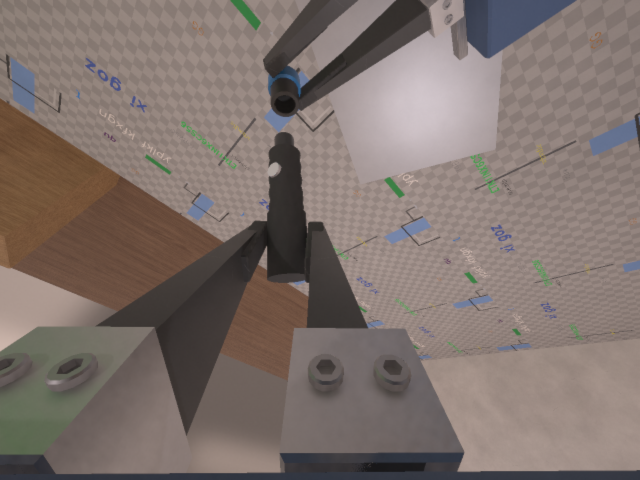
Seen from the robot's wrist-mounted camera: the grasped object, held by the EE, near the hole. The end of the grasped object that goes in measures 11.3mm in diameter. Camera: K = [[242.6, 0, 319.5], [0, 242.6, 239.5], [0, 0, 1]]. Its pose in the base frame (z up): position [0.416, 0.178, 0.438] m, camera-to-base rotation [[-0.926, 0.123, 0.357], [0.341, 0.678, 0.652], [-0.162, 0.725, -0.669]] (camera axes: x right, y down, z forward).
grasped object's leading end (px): (284, 139)
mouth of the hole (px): (285, 105)
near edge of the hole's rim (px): (284, 95)
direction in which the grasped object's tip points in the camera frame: [-0.08, -0.93, 0.35]
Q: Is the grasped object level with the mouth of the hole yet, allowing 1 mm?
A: no
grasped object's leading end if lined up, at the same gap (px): (286, 141)
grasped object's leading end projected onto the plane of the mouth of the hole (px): (282, 103)
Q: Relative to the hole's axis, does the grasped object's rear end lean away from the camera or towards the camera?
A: away
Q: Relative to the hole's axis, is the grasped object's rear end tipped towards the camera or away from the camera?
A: away
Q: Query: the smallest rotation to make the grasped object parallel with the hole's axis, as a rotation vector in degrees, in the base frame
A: [2, -1, 1]
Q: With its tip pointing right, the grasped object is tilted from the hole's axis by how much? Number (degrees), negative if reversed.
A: 0
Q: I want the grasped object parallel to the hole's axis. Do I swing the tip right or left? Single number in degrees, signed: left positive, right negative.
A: 0
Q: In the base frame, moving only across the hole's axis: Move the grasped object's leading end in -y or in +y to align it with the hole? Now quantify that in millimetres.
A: 1.9 mm +y
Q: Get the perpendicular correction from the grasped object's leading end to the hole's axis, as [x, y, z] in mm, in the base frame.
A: [-0.7, 1.9, -0.9]
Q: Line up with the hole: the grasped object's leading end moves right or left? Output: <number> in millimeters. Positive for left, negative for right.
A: -1.6
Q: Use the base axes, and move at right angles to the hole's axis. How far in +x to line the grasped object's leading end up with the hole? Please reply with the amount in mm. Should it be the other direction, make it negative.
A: -0.7
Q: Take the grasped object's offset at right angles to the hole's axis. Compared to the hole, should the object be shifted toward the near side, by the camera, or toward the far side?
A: Toward the far side, 1.5 mm.
